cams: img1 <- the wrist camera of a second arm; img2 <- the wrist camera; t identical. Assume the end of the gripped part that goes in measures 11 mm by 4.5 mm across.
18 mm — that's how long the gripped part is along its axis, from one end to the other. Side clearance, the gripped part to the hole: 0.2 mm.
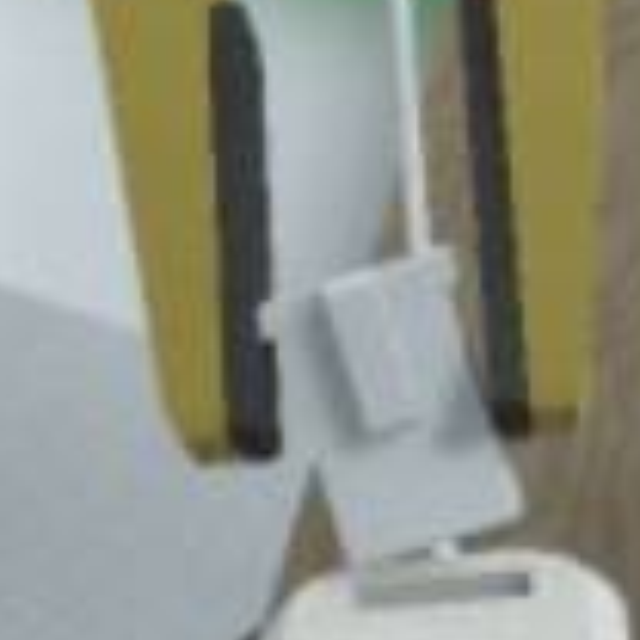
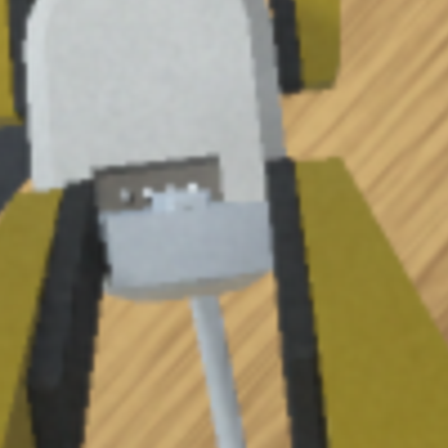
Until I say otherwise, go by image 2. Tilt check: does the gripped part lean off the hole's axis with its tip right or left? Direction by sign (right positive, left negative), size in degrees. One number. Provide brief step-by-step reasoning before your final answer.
Tip at (160, 234)
10 mm back along its center line: (178, 239)
If it were straight, that would be at (149, 226)
The difference has a component of 28.5 px right
At about 12.64 px/mm, that's 28.5 / 12.64 = 2.3 mm
Its rear end leans asin(2.3 / 10) = 13° that way, so its tip points left
Answer: -13
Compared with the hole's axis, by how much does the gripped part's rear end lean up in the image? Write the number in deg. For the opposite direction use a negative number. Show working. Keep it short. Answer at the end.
Tip at (160, 234)
10 mm back along its center line: (178, 239)
If it were straight, that would be at (149, 226)
The difference has a component of 13.2 px down in the image
At about 13.12 px/mm, that's 13.2 / 13.12 = 1.0 mm
Its rear end leans asin(1.0 / 10) = 6° that way, so its tip points up in the image
Answer: -6
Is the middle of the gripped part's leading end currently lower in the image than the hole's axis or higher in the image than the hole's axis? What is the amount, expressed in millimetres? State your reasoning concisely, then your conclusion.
Tip at (160, 234), hole at (157, 189)
Gap along the axis ≈ 2.0 mm
Pushed straight in, it lands at (162, 236)
Its miss has a component of 47.1 px down in the image
Scale that way ≈ 11.92 px/mm
Offset = 47.1 / 11.92 = 4.0 mm
Answer: 4.0 mm lower
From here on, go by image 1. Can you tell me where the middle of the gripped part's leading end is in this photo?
(438, 538)
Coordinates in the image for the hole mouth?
(441, 590)
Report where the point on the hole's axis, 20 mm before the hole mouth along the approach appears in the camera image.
(409, 276)
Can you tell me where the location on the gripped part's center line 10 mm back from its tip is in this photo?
(390, 390)
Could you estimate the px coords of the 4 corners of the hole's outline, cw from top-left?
(353, 585), (532, 568), (533, 595), (348, 612)
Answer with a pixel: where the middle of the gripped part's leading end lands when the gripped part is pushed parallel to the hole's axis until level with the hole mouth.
(441, 568)
